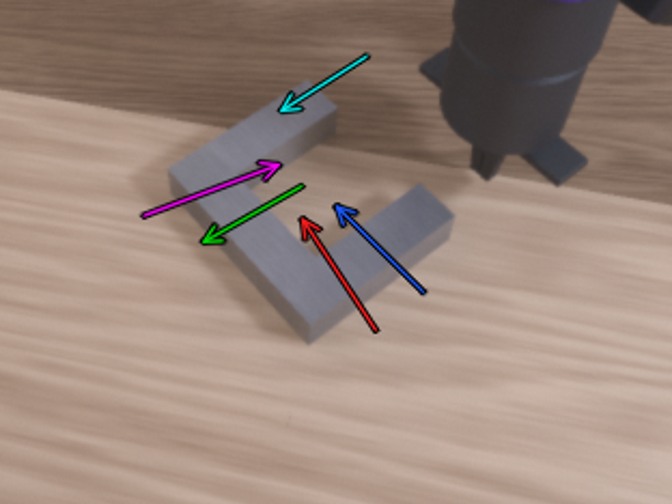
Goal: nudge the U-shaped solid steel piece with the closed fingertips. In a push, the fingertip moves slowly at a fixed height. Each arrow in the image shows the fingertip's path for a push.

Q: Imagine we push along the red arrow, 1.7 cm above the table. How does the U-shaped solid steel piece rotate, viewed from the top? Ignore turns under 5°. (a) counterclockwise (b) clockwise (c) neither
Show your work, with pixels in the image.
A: The push goes from (375, 330) to (302, 219).
In the image, it goes mostly up.
The center of mass is at (294, 212). Projected to the push's height, it's at (295, 206).
The push's line passes through the center of mass.
Pushing up, through the center of mass, slides it with almost no turn.
Answer: c
